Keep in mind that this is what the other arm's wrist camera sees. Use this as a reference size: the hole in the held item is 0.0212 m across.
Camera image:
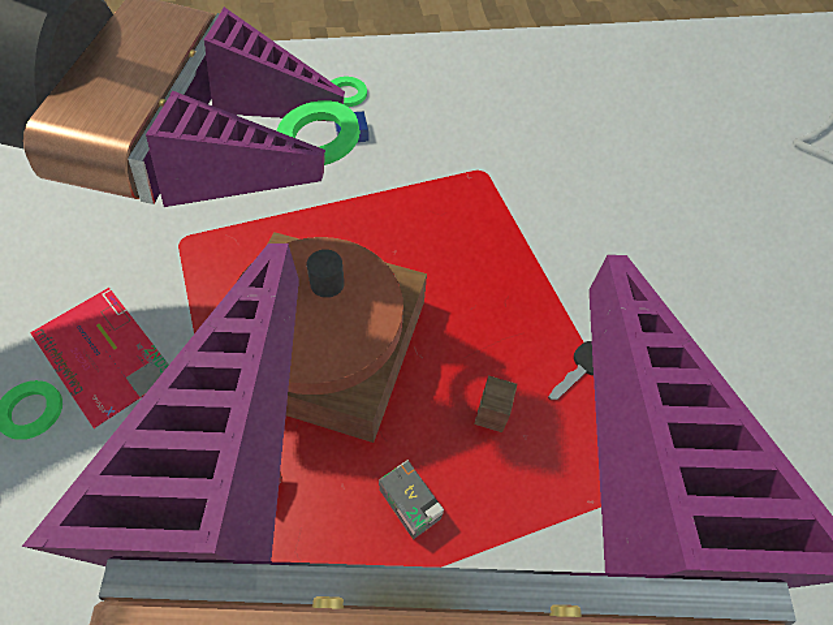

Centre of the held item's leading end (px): [319, 137]
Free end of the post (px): [324, 263]
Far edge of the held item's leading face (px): [315, 109]
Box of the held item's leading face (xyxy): [278, 108, 359, 167]
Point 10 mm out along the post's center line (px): [323, 252]
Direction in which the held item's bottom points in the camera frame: [0.09, 0.51, 0.86]
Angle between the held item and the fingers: 75 deg
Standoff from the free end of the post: 92.4 mm
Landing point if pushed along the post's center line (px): [334, 265]

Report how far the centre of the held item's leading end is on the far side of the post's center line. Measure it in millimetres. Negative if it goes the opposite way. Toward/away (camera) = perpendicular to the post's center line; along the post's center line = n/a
-2.0

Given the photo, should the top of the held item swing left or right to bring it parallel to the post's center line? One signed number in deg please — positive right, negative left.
8

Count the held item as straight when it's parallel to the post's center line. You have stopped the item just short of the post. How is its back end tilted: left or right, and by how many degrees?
Left, 8°
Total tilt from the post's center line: 8 deg
